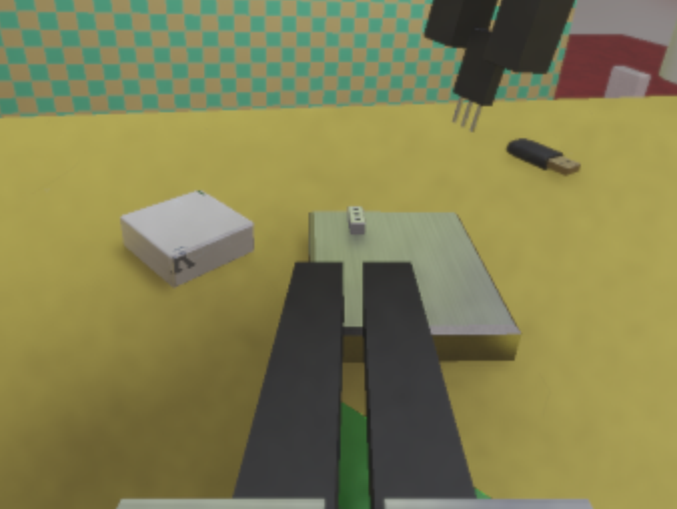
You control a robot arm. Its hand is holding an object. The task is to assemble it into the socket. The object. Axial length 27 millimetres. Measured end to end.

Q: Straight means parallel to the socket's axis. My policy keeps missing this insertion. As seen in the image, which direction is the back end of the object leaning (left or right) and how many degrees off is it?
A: Right, 8 degrees
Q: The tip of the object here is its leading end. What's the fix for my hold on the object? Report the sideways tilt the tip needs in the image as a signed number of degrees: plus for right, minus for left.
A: 8°
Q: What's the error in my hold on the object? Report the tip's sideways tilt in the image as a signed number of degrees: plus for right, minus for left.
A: -8°
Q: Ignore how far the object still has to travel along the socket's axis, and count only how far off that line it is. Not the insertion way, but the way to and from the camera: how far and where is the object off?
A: 15 mm too close to the camera
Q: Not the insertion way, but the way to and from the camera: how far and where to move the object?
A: 15 mm farther from the camera
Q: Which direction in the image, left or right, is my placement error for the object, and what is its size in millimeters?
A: Right, 30 mm
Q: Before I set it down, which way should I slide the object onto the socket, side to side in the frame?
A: Left
